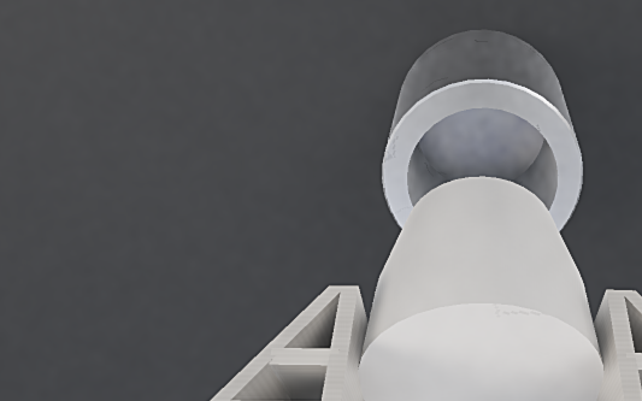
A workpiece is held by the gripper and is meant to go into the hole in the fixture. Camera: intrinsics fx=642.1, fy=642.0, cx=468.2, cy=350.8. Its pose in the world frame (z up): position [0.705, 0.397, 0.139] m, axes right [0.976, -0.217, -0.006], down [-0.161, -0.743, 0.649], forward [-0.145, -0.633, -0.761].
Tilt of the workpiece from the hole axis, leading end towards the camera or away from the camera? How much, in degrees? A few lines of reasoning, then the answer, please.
If it were straight, the workpiece would be seen about 31° from end-on
It's seen about 41° from end-on
Its rear end leans 41 - 31 = 10° away from the camera, so its leading end points towards the camera
Answer: towards, 10°
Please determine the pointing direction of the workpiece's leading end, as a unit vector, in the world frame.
[0.04, 0.18, -0.98]
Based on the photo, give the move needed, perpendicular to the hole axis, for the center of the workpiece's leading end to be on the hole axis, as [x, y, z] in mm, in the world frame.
[-0.5, -5.7, 0.0]
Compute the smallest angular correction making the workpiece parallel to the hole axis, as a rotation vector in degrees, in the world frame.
[-10, 2, 0]
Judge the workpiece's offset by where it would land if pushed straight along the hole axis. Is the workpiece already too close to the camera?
Yes
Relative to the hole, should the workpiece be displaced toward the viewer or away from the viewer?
Away from the viewer
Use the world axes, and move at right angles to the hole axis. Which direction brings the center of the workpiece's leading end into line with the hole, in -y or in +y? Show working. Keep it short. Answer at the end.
Move right ≈ 0.6 mm, along [0.98, -0.19, 0.00]
Move away from the camera ≈ 5.7 mm, along [-0.19, -0.98, 0.00]
y: 0.6 × -0.19 + 5.7 × -0.98 = -5.7 mm
Answer: -y
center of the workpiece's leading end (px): (479, 239)
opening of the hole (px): (482, 183)
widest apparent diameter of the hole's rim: 151 px
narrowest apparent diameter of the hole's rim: 140 px
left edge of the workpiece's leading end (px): (405, 240)
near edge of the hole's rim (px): (481, 108)
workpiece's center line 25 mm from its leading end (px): (480, 382)
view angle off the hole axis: 26°
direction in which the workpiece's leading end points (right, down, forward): [0.01, -0.78, 0.63]
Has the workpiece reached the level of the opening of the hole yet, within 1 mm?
no
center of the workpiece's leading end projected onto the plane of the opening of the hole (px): (478, 153)
